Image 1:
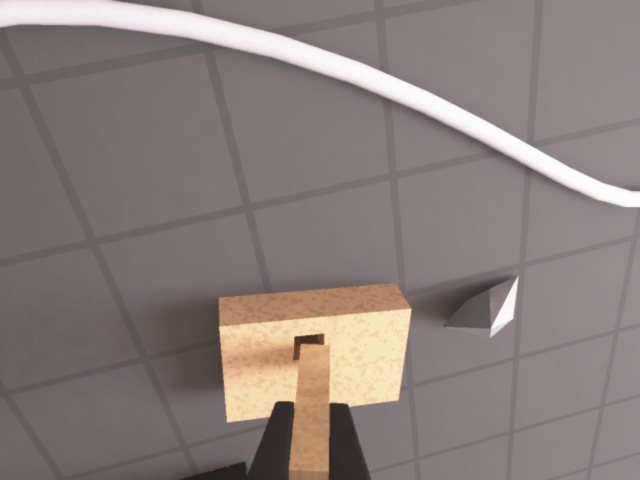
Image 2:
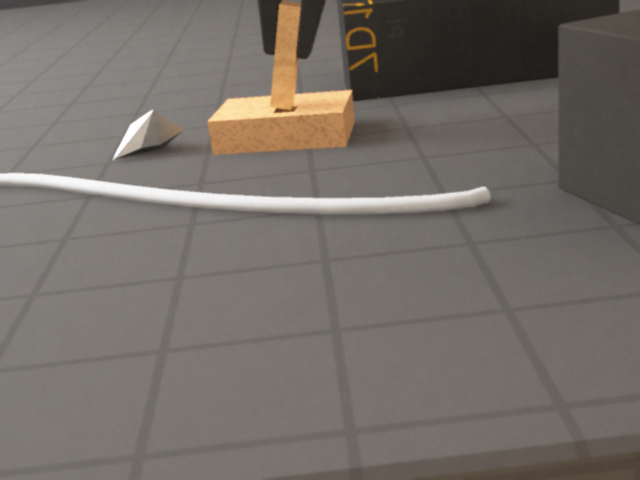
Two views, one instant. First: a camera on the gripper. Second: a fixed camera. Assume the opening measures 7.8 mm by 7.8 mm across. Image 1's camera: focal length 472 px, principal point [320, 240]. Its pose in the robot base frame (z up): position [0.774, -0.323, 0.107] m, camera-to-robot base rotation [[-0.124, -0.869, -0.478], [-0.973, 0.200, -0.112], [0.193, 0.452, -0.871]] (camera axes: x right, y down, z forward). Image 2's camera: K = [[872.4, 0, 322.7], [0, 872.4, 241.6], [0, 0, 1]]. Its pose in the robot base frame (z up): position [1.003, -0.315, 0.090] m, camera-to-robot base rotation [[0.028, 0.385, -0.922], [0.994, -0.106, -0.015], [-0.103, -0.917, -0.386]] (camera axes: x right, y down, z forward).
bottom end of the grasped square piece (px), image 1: [314, 356]
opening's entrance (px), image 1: [308, 347]
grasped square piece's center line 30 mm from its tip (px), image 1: [309, 454]
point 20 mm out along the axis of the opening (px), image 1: [324, 405]
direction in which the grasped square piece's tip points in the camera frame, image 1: [0.02, -0.44, 0.90]
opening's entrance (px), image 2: [285, 109]
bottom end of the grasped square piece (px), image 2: [282, 105]
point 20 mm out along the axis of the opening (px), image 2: [278, 54]
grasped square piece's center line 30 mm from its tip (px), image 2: [289, 23]
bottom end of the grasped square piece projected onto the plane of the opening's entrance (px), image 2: [282, 108]
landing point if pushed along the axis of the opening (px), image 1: [314, 353]
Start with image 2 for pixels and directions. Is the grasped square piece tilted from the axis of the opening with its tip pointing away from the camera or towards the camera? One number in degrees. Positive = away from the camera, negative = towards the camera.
3
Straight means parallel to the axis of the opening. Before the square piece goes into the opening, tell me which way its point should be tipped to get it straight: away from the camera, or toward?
Toward
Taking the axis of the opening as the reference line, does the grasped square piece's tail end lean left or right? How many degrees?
right, 12°
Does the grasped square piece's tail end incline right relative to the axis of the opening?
yes
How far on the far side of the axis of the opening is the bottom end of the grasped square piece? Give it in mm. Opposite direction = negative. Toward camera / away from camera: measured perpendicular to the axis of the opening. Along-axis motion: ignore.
2.5
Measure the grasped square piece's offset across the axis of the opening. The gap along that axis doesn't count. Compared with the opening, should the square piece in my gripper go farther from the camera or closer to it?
It should go closer to the camera.
